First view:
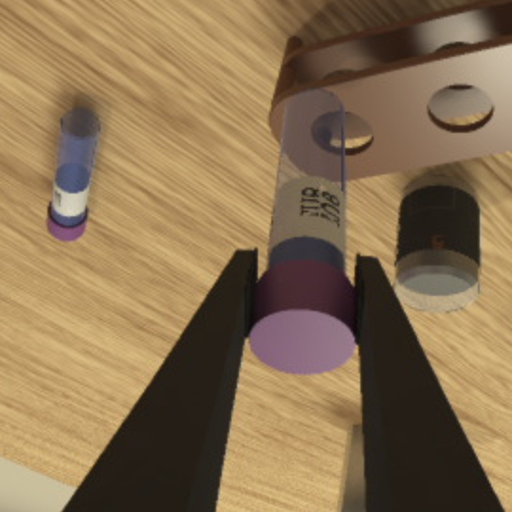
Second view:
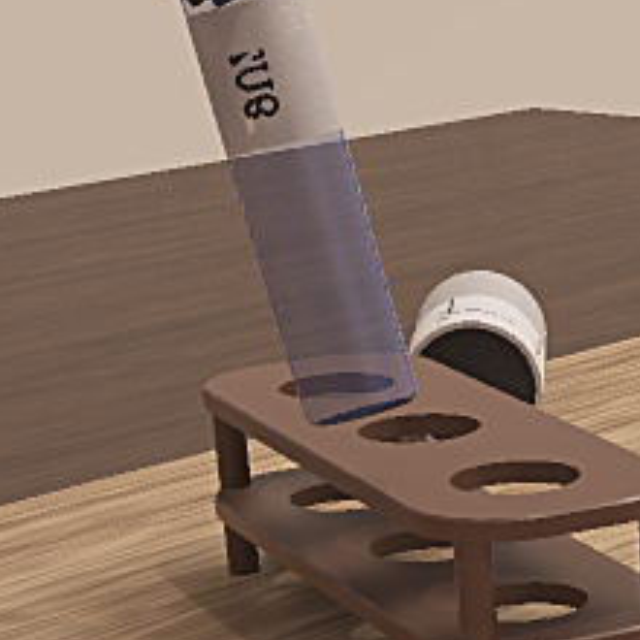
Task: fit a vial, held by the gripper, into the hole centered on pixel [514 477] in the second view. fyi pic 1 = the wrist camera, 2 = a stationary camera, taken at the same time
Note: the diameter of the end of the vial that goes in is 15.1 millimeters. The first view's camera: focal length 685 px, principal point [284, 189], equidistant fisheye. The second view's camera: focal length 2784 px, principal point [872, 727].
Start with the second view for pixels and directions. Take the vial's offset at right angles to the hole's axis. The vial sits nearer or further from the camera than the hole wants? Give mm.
Nearer, 5.2 mm.

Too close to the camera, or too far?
Too close.

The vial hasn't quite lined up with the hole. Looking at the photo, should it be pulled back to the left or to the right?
It should be pulled back to the right.

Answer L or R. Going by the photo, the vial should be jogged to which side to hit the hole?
R

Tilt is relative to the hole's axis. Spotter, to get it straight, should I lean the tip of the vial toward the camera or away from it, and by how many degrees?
Away from the camera, 6.6°

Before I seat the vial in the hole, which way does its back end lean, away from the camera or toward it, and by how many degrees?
Away from the camera, by 6.6 degrees.

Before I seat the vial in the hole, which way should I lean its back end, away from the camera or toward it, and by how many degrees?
Toward the camera, by 6.6 degrees.

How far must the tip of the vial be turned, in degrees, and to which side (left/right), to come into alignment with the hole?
11.3 degrees, left

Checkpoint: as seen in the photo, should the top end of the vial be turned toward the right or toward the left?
right
